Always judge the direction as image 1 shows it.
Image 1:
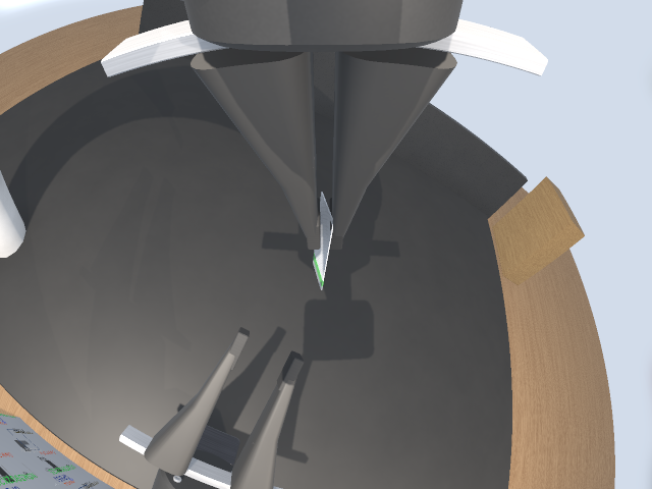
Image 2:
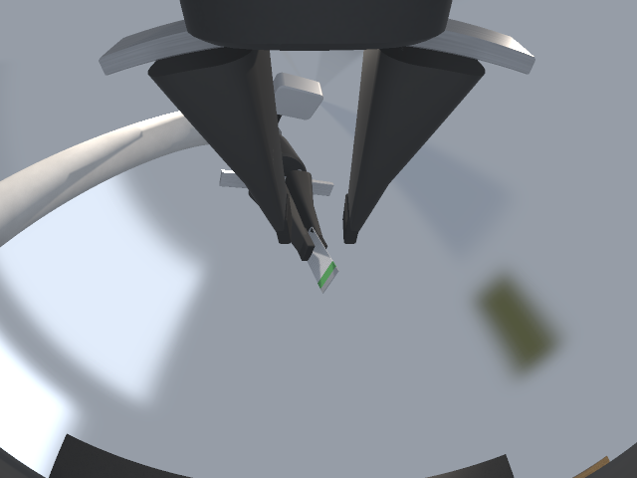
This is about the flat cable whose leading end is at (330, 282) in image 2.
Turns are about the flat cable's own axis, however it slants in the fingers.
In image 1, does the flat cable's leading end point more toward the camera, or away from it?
Away
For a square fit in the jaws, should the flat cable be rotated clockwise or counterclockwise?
Clockwise
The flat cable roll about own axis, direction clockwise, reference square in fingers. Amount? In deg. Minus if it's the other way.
-15
